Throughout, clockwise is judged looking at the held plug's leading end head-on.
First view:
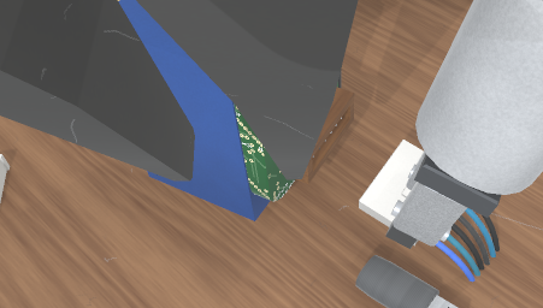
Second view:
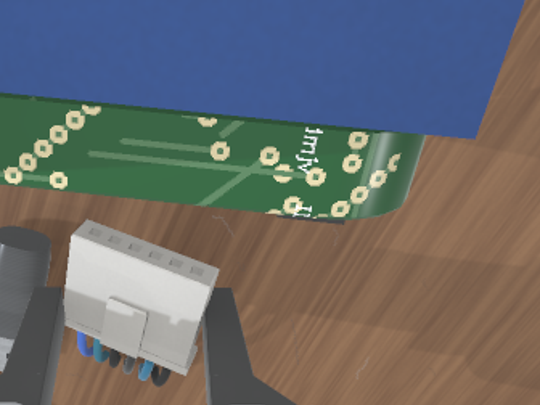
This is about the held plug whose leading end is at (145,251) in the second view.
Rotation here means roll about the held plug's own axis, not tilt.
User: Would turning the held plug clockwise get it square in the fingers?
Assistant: No
